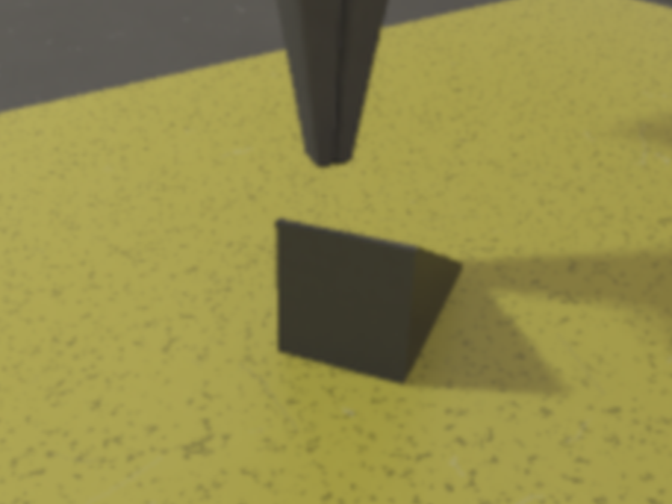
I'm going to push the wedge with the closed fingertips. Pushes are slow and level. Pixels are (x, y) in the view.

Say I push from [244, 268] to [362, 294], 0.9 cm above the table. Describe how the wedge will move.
It slides along with almost no turn.
